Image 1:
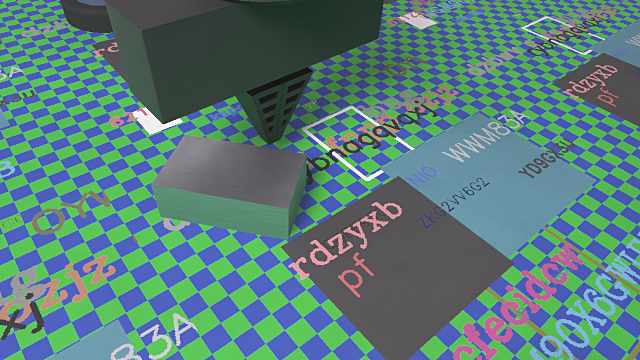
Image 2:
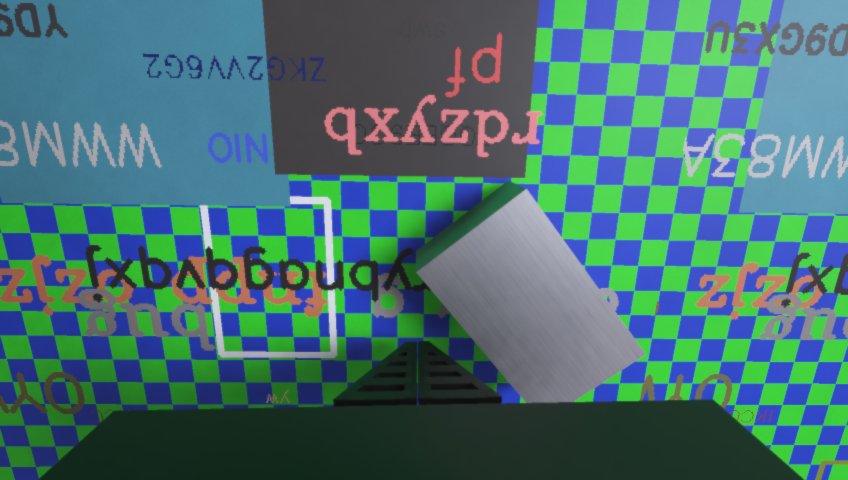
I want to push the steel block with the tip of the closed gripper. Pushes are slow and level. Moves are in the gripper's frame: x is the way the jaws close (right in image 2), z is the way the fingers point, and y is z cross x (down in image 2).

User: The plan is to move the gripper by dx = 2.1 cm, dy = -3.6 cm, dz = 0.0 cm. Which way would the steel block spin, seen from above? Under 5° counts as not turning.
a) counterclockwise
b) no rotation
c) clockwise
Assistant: c

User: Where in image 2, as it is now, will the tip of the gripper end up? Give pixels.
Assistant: [474, 262]

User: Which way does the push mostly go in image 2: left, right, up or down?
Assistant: up

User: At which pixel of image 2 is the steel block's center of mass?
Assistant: [525, 300]

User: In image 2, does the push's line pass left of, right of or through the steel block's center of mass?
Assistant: Left of it

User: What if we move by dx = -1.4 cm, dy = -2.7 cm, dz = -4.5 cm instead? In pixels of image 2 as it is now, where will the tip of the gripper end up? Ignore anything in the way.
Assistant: [361, 349]
